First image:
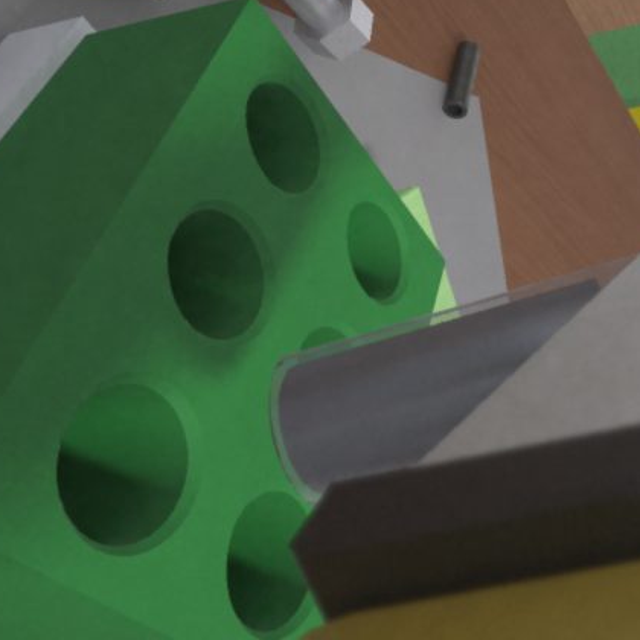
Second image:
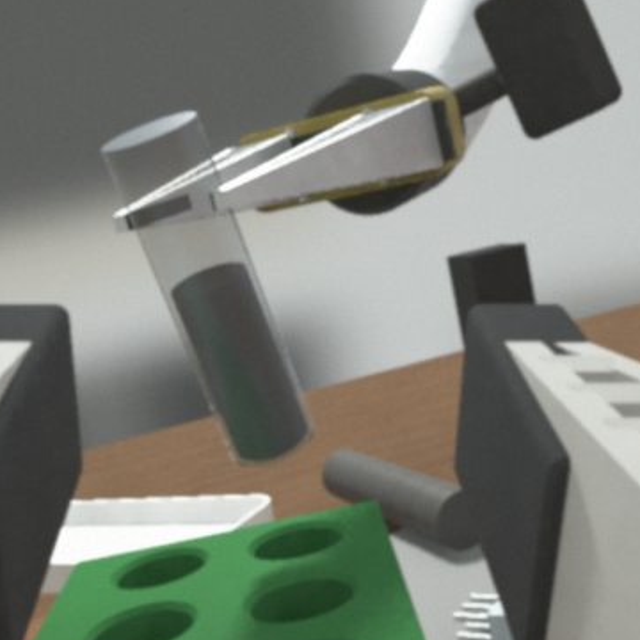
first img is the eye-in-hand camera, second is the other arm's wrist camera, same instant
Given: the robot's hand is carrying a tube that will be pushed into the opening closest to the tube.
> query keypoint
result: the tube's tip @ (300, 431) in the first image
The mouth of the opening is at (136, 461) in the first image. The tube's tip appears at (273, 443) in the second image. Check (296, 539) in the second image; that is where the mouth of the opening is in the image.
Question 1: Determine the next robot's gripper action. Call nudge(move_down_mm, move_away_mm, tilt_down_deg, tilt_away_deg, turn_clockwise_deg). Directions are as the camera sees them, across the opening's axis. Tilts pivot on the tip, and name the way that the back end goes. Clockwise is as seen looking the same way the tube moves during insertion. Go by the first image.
nudge(0.5, -1.0, 8, -15, 0)

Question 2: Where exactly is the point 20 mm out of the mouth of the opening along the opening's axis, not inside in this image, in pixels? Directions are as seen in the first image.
(233, 445)

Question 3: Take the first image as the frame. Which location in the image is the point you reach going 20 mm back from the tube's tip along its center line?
(411, 398)

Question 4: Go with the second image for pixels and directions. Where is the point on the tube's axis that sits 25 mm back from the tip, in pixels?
(246, 376)

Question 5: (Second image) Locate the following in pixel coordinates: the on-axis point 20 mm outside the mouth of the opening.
(283, 480)

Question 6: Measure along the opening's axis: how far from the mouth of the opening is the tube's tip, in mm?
32.9 mm

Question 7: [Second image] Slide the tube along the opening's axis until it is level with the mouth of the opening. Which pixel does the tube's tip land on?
(295, 540)

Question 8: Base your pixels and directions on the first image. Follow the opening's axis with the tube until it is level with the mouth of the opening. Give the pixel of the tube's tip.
(141, 457)

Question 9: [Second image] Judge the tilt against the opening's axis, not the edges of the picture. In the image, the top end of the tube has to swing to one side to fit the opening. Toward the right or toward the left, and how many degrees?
Toward the right, 8°
